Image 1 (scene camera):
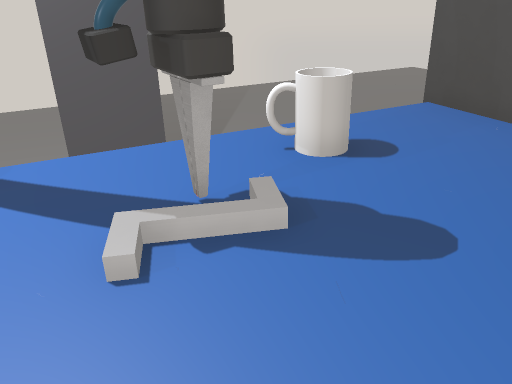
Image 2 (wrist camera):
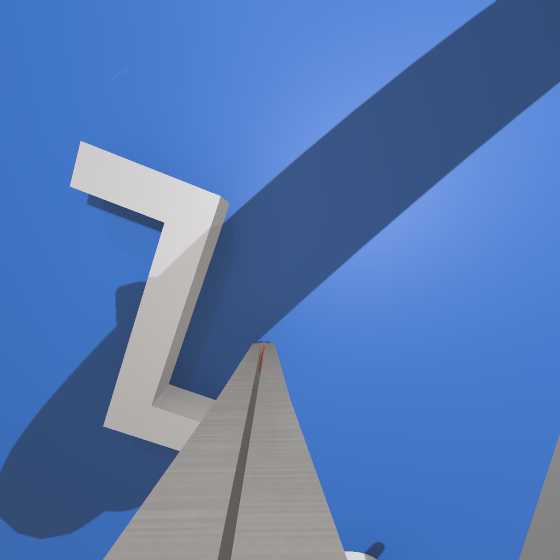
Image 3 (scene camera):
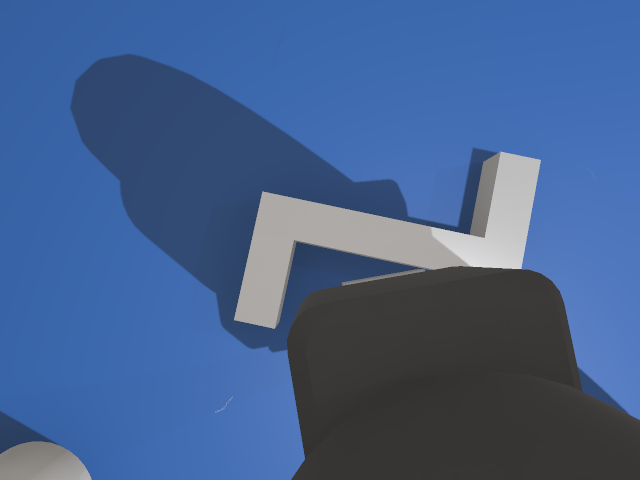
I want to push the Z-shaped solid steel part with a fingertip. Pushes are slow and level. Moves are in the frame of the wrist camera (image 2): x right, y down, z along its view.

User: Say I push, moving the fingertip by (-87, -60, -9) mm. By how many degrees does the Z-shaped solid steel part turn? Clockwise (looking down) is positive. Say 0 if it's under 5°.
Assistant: -24
